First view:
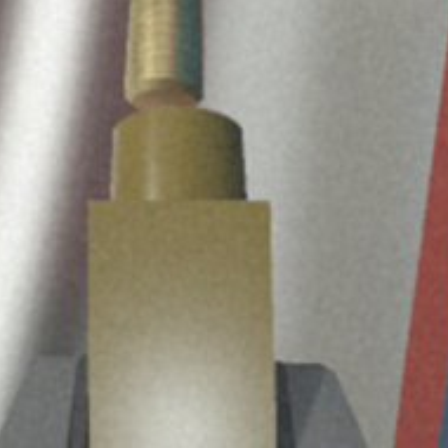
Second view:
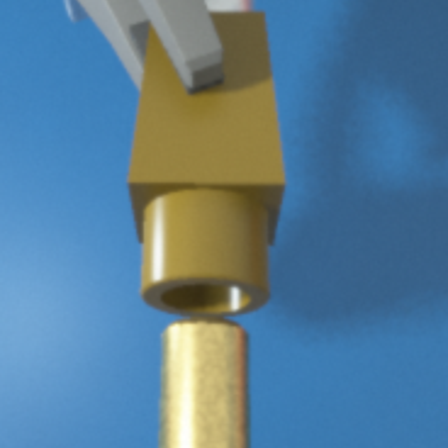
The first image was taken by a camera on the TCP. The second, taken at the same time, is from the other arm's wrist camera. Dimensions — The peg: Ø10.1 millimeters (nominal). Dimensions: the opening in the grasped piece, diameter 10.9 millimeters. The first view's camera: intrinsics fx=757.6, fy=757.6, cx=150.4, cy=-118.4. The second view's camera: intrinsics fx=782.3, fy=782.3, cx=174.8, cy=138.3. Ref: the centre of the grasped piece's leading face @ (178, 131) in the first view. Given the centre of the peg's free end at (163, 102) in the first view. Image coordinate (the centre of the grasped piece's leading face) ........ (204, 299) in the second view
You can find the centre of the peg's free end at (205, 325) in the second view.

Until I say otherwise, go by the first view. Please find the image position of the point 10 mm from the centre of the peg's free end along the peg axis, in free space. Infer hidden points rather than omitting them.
(161, 184)
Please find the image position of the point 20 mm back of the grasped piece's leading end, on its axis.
(180, 318)
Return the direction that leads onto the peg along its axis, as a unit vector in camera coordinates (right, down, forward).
[0.04, -0.77, 0.64]
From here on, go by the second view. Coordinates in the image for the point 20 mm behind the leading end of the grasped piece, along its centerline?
(206, 154)
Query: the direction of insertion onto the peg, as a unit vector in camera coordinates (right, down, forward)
[-0.03, 0.88, -0.47]
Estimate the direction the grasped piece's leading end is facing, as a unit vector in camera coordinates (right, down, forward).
[-0.03, 0.87, -0.50]
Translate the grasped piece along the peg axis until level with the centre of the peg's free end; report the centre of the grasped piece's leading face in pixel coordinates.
(204, 329)
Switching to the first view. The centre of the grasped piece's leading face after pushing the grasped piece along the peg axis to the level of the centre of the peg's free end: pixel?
(178, 102)
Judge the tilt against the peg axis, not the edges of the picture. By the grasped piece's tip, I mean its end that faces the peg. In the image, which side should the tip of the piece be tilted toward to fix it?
Right
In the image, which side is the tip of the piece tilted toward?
Left
